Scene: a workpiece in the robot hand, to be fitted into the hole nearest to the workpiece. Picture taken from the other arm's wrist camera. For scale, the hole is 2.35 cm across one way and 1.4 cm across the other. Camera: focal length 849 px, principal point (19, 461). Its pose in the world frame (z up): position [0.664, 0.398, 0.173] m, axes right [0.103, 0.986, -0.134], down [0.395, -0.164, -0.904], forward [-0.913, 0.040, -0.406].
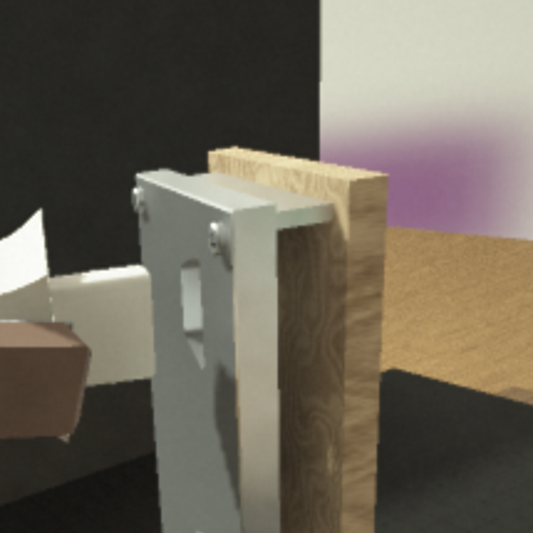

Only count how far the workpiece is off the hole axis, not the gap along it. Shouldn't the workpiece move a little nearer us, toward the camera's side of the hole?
No
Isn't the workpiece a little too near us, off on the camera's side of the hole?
Yes
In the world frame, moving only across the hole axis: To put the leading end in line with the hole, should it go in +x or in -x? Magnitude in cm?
0.45 cm -x
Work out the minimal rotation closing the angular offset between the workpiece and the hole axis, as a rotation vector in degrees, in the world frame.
[0, 0, 7]
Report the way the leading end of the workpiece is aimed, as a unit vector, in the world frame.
[0.12, 0.99, 0.00]
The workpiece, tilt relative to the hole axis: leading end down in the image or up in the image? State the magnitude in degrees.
2 degrees down
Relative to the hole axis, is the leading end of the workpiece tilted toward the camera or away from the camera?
Toward
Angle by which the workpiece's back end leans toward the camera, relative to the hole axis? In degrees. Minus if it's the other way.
-7
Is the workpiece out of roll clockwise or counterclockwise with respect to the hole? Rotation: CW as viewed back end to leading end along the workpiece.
Clockwise
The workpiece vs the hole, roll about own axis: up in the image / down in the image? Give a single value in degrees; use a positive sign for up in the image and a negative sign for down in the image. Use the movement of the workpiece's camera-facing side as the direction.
-14
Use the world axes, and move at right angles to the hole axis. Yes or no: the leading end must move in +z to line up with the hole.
No
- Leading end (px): (148, 313)
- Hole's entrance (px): (191, 307)
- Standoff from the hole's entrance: 1.02 cm
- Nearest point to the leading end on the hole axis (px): (143, 315)
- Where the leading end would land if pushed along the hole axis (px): (197, 305)
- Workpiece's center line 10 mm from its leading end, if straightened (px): (100, 321)
